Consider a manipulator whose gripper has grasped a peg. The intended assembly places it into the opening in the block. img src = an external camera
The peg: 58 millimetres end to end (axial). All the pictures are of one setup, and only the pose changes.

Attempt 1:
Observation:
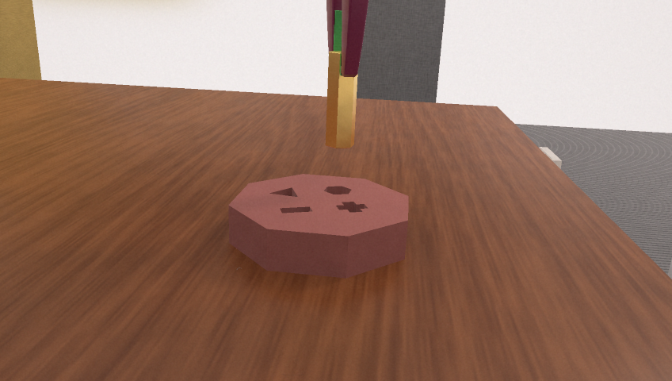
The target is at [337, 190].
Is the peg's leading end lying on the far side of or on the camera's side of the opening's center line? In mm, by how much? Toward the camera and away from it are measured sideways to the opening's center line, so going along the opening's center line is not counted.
0 mm
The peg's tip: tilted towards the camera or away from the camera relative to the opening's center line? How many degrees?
0°

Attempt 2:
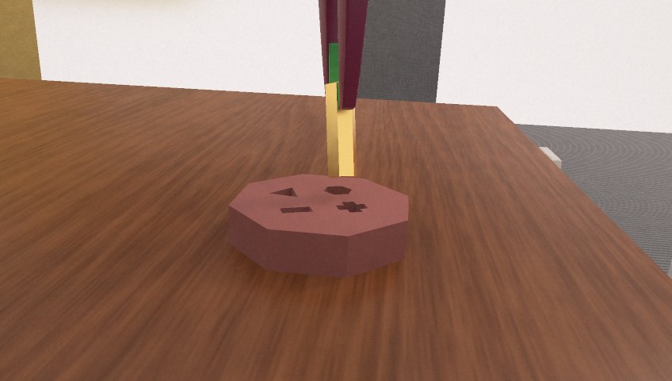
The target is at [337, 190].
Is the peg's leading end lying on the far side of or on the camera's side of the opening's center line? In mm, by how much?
Camera's side, 12 mm
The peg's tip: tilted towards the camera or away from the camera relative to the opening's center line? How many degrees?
Towards, 17°

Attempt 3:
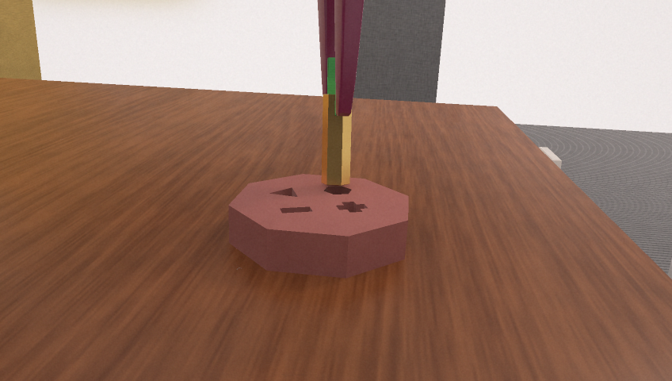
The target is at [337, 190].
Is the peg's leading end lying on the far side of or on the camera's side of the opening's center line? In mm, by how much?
Far side, 5 mm
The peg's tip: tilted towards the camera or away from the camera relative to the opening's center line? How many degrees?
Towards, 9°

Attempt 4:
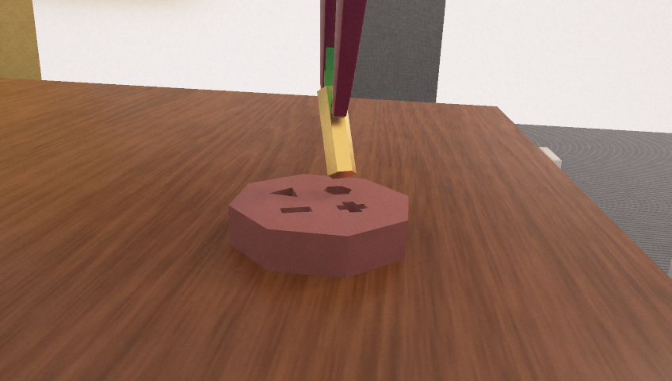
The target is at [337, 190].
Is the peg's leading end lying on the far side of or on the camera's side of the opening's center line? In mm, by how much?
Camera's side, 6 mm
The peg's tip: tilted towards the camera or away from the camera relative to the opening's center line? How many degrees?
Towards, 31°

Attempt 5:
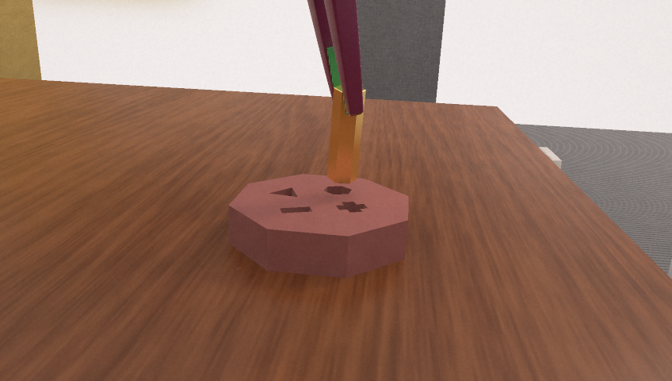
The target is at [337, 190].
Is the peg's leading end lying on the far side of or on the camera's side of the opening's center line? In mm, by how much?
Camera's side, 9 mm
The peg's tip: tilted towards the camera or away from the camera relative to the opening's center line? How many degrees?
Away, 8°

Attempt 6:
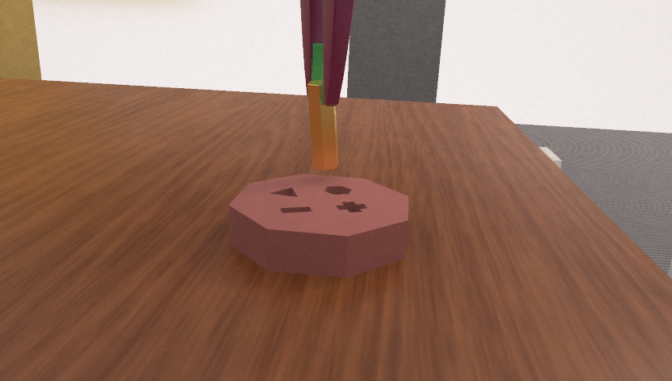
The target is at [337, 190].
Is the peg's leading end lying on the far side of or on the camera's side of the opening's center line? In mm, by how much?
Far side, 24 mm
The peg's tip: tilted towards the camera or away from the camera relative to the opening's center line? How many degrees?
Away, 4°

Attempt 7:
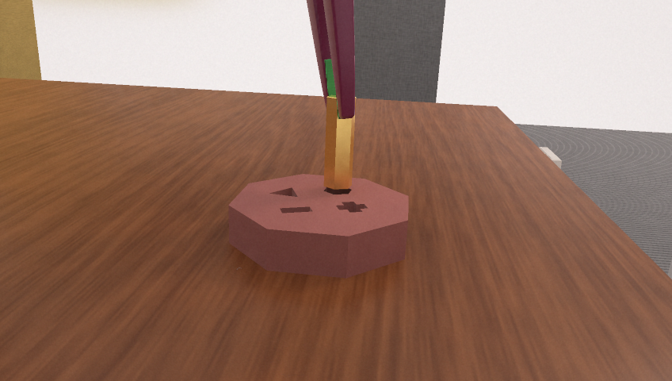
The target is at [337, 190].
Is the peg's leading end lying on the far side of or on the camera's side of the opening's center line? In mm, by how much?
0 mm
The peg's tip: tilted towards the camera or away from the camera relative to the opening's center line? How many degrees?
Towards, 2°

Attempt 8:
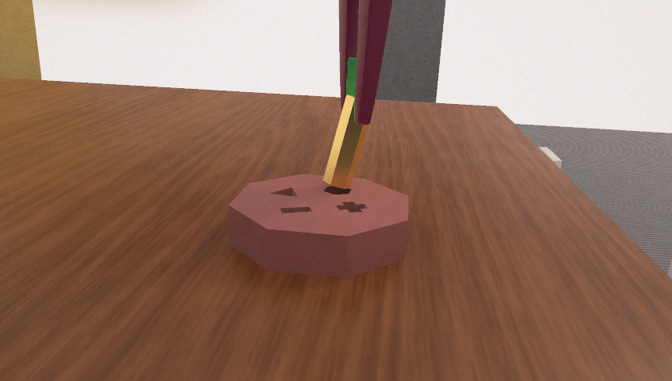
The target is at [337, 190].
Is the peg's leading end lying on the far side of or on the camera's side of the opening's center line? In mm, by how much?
Far side, 3 mm
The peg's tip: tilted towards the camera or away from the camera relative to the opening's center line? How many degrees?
Towards, 5°
